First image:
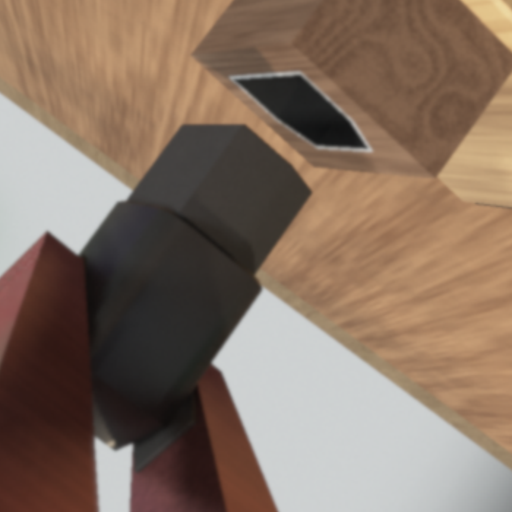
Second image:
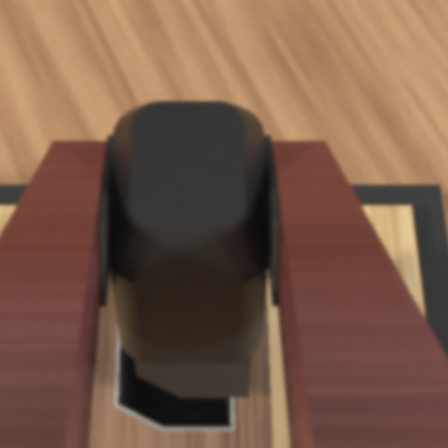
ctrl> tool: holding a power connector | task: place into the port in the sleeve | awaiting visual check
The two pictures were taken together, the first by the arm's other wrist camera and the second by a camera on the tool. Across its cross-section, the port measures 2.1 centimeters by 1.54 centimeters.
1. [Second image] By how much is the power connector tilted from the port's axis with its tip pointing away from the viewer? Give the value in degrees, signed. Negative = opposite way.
0.9
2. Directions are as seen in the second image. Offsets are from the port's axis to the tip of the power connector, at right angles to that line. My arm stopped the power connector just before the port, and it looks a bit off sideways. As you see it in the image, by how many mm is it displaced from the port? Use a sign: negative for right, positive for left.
-2 mm
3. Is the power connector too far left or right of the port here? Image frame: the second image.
right
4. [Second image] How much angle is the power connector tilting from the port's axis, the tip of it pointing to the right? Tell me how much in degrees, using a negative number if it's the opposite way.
0.9
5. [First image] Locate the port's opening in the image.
(303, 112)
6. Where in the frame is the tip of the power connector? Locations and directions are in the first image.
(250, 156)
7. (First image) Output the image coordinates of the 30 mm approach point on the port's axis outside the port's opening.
(173, 286)
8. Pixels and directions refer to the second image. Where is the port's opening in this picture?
(174, 353)
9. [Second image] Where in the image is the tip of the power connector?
(192, 325)
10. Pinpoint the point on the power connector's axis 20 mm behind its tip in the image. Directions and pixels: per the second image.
(190, 256)
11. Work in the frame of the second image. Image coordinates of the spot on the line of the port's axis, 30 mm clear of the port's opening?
(172, 251)
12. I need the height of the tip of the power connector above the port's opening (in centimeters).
1.0
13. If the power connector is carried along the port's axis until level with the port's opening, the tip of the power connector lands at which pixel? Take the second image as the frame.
(192, 355)
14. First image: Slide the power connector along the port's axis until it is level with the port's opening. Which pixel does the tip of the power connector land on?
(292, 100)
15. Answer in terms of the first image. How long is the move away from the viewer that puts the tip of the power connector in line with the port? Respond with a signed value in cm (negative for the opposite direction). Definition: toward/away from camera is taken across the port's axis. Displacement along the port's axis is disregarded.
0.1
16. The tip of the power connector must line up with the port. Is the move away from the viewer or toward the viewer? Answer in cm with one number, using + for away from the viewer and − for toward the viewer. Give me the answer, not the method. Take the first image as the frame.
0.1
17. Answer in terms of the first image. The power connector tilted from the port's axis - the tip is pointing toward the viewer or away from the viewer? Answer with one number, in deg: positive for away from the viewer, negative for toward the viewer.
0.5
